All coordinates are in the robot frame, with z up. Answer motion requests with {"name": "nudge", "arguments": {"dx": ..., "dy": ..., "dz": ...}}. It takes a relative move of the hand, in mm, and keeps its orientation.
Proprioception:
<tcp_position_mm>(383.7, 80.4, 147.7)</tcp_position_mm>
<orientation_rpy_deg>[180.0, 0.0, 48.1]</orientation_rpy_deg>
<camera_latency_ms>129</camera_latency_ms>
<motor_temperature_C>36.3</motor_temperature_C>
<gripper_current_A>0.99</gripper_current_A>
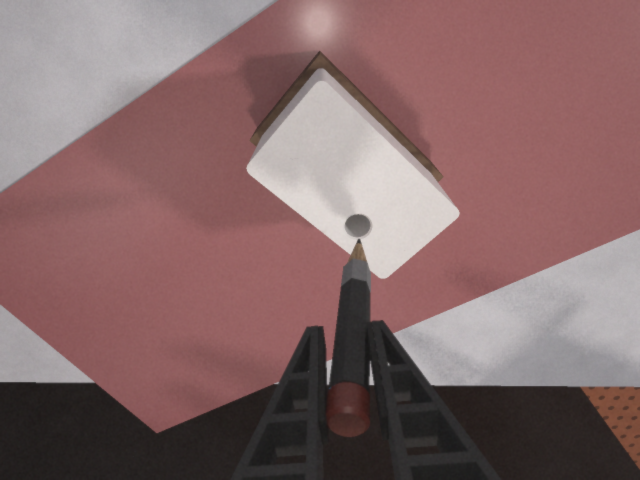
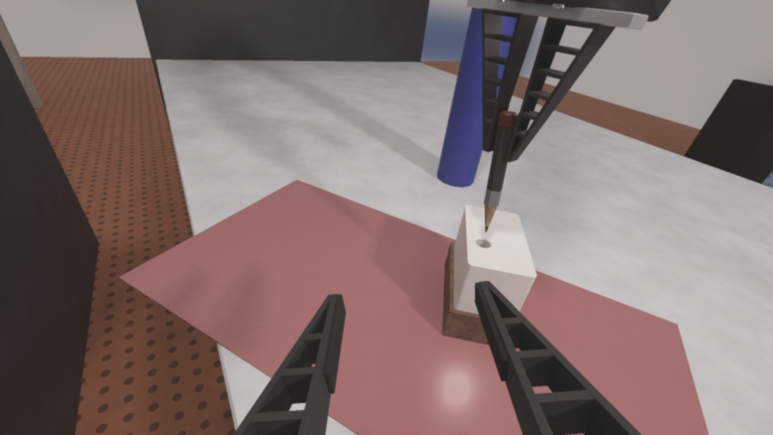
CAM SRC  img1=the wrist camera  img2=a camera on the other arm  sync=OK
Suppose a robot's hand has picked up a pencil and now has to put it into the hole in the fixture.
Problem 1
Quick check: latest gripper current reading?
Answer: 0.99 A
